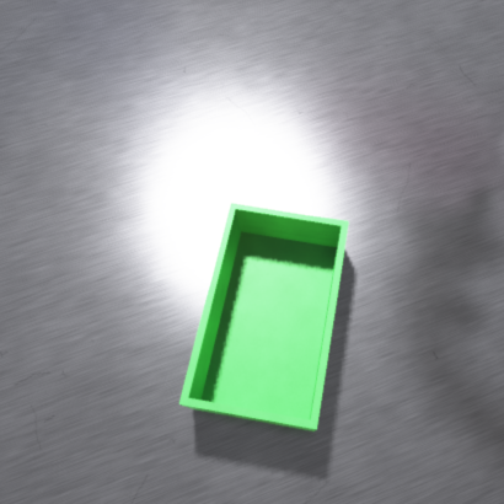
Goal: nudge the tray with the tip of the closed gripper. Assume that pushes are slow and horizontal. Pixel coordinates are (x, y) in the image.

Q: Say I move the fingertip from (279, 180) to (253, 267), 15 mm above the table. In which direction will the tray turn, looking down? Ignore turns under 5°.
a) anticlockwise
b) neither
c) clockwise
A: a
